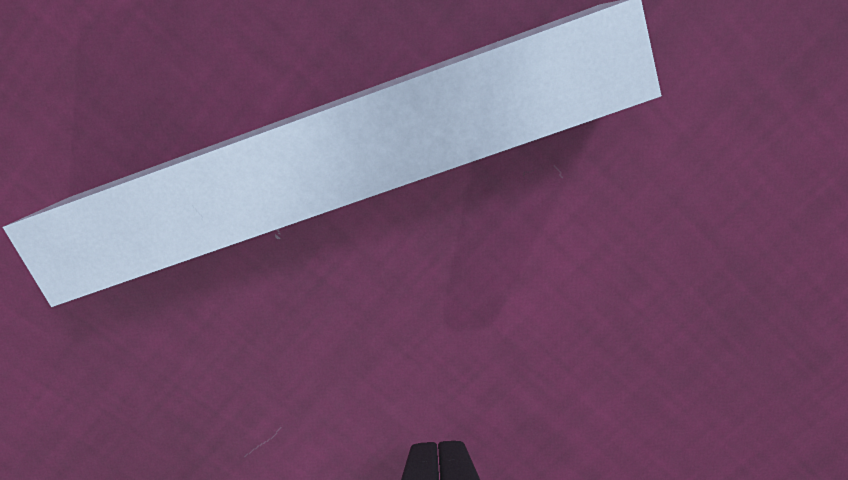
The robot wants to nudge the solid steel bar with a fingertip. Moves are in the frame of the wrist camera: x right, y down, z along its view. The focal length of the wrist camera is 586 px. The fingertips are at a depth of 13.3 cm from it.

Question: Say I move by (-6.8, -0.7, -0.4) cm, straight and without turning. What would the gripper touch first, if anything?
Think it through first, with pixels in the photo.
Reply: Path of the gripper's tip: (437, 451) to (128, 426)
Height above the table: 1.6 cm to 1.6 cm
Nothing is in the way.
Answer: Nothing
